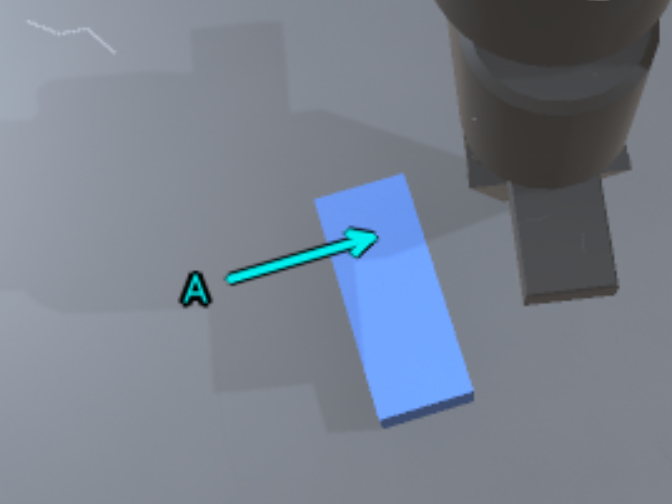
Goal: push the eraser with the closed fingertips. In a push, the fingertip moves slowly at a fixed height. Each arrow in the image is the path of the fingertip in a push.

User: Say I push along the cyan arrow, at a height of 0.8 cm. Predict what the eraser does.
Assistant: It slides, and turns clockwise by about 30° (seen from above).
